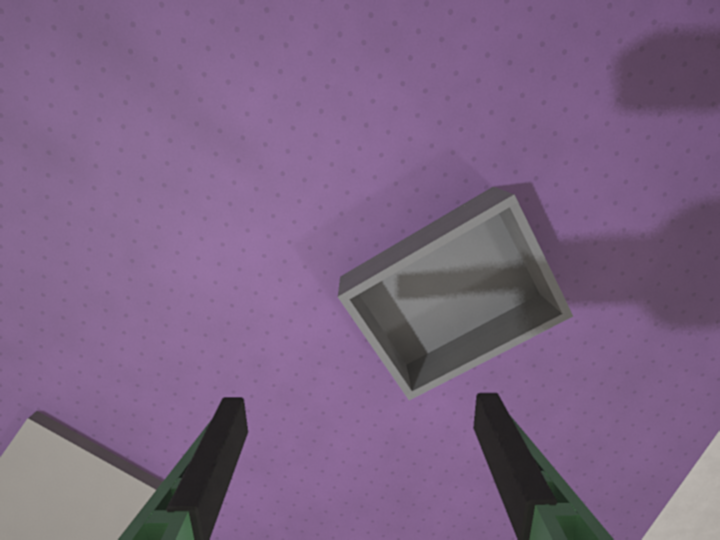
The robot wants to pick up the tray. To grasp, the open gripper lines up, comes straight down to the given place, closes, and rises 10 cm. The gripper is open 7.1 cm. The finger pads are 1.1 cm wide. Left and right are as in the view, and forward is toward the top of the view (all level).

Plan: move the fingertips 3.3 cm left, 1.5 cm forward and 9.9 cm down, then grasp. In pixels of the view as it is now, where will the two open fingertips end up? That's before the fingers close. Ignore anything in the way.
(231, 268) and (363, 266)

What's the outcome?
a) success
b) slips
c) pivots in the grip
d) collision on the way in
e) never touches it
d
